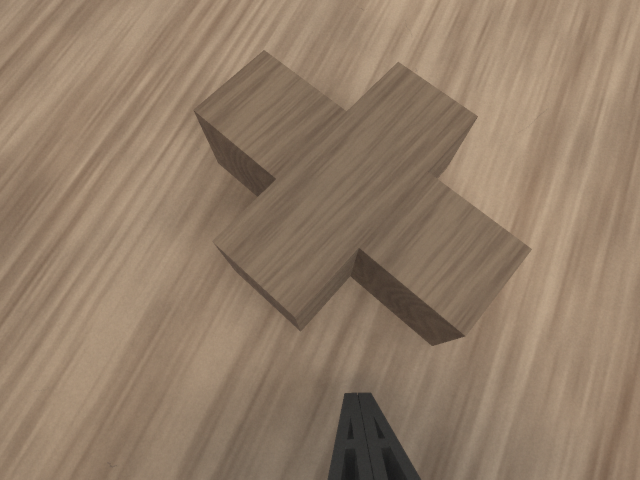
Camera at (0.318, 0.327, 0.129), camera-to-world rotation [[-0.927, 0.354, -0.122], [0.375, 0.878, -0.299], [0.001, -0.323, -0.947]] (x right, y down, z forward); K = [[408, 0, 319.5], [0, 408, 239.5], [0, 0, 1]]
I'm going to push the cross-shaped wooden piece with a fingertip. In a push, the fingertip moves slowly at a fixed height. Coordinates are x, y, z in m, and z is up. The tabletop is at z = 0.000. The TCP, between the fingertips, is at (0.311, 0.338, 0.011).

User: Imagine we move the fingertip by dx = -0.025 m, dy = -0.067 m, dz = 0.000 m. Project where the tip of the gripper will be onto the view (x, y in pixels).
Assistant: (344, 169)

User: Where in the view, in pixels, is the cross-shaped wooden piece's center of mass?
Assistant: (348, 198)

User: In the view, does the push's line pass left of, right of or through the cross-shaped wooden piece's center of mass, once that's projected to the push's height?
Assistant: Through it

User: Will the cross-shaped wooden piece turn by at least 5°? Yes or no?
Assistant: No
